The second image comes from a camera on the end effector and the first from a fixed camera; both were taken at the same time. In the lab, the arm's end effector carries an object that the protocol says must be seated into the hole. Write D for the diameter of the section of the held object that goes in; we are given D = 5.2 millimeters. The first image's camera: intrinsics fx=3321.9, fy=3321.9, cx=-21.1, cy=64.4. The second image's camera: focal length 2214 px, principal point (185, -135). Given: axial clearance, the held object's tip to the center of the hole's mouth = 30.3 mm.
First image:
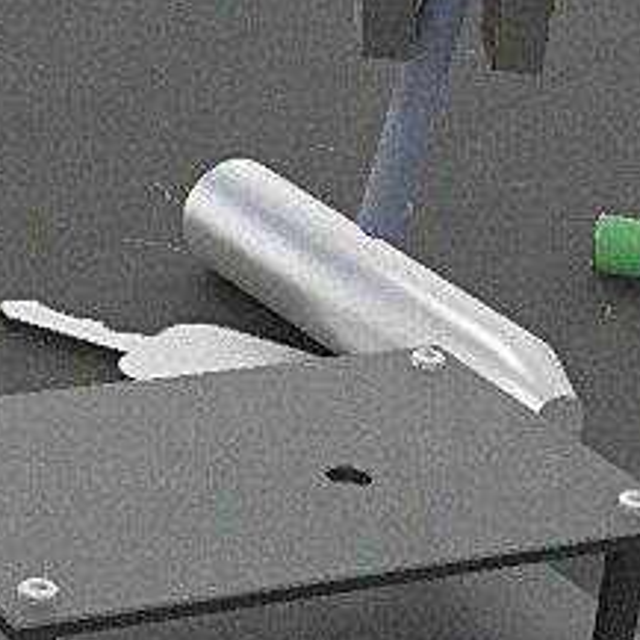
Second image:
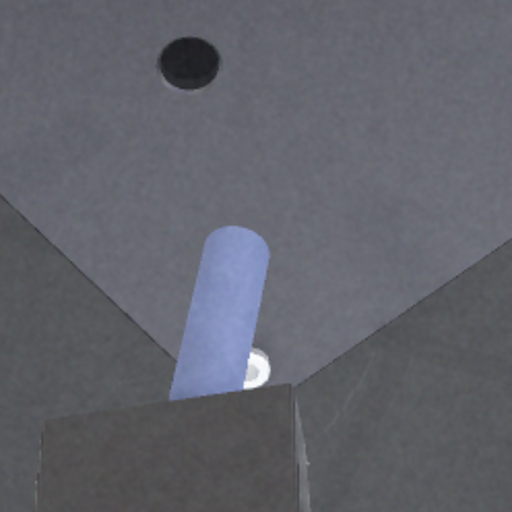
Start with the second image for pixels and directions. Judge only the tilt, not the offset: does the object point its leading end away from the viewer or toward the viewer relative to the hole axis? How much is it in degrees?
8° toward
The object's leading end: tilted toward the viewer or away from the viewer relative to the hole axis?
toward
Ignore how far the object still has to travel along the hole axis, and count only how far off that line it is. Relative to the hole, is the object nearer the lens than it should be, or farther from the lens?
Nearer
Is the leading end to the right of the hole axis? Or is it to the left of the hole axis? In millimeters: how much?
3.7 mm right
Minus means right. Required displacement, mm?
3.7 mm
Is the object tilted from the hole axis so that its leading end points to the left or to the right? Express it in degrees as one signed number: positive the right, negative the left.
10
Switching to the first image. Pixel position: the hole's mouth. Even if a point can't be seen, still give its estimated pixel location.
(349, 475)
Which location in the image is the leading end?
(377, 230)
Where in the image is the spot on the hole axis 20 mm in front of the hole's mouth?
(370, 322)
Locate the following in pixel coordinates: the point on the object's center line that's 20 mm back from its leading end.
(419, 87)
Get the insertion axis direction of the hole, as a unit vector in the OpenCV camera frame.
[-0.09, 0.95, 0.30]
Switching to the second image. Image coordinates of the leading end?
(237, 247)
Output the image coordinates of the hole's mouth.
(189, 65)
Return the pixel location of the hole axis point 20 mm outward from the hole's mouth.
(190, 185)
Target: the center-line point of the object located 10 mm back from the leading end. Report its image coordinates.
(218, 337)
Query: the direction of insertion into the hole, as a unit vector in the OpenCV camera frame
[0.00, -0.42, 0.91]
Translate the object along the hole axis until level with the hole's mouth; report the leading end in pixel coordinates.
(229, 57)
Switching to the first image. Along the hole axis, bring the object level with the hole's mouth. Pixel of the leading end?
(346, 461)
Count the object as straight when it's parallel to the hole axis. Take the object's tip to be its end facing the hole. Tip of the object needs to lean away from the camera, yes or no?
No
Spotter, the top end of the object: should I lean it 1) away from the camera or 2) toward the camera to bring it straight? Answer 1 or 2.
1
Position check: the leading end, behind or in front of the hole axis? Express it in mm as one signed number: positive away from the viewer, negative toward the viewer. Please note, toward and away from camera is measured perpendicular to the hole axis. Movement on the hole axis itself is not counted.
3.8
